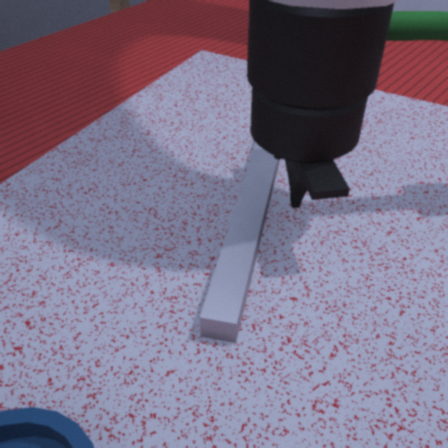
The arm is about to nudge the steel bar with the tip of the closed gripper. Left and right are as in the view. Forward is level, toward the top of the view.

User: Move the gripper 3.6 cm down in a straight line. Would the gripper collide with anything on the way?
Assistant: Yes
